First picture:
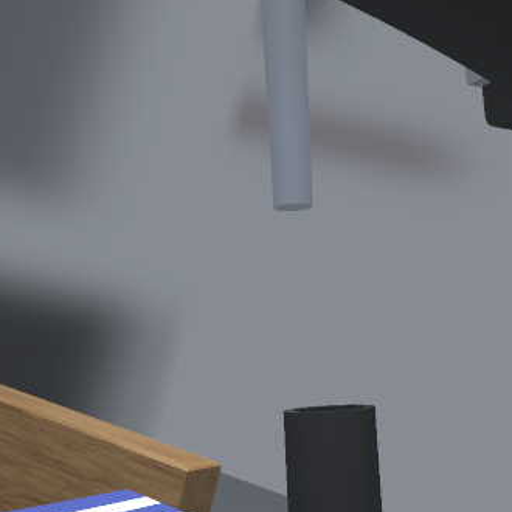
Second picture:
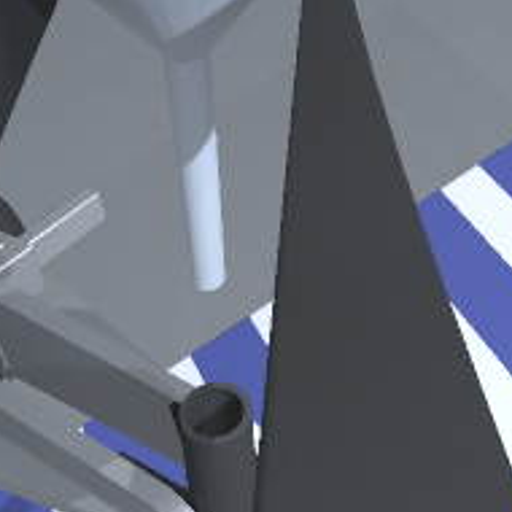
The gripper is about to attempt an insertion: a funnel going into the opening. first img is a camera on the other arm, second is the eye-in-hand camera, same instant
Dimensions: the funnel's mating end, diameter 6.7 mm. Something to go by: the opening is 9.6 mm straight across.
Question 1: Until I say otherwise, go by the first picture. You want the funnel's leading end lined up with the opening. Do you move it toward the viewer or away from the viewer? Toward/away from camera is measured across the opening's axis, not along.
Away

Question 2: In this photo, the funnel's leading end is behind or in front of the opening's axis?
In front
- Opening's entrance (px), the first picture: [329, 408]
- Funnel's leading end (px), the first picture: [293, 207]
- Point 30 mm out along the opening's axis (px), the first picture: [316, 188]
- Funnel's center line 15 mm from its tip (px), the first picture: [287, 102]
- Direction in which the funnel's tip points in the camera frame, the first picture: [0.05, 0.98, -0.19]
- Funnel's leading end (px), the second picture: [207, 277]
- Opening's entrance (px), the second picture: [215, 412]
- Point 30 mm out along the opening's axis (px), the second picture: [202, 283]
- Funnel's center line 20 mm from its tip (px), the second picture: [198, 180]
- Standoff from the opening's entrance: 0.0269 m
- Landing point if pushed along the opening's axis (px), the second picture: [218, 391]
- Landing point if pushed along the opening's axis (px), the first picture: [303, 411]
